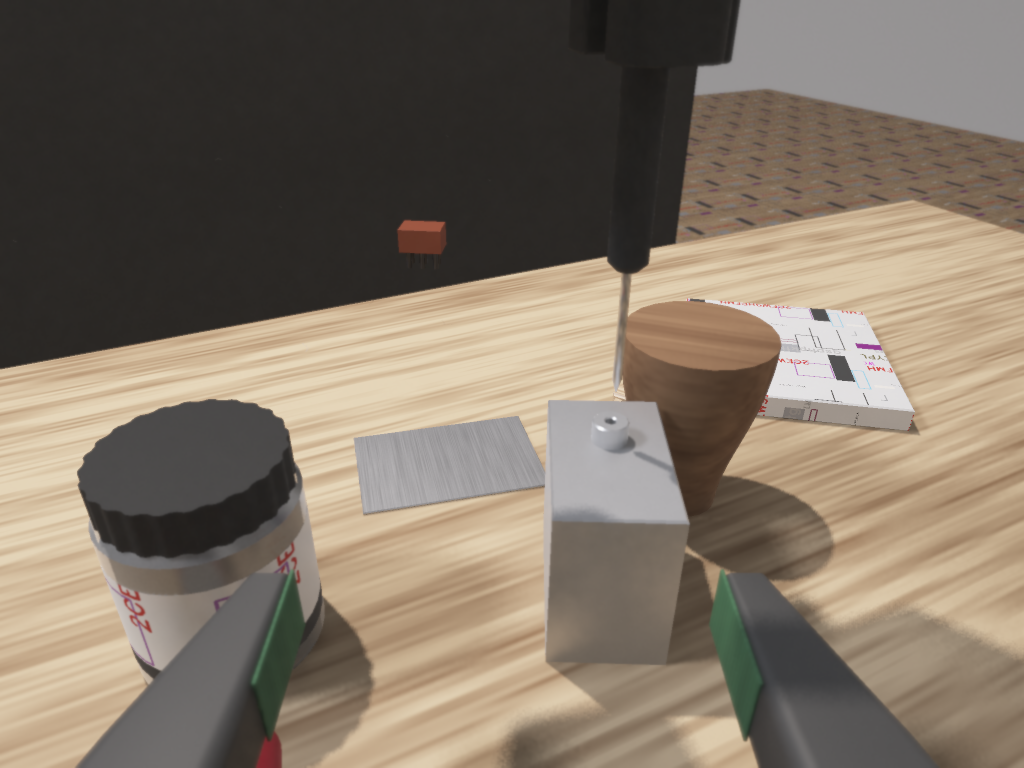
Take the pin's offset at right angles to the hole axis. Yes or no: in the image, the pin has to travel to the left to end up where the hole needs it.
Yes

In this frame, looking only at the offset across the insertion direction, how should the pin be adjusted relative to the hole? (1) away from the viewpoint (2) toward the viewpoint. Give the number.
1
